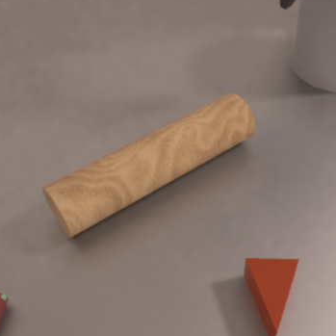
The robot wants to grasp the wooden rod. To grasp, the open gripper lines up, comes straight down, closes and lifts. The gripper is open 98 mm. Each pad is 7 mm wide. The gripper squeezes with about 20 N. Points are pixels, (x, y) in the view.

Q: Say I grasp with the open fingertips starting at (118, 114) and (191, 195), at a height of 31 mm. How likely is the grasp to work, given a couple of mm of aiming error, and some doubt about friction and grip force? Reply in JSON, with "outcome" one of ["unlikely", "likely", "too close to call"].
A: {"outcome": "too close to call"}
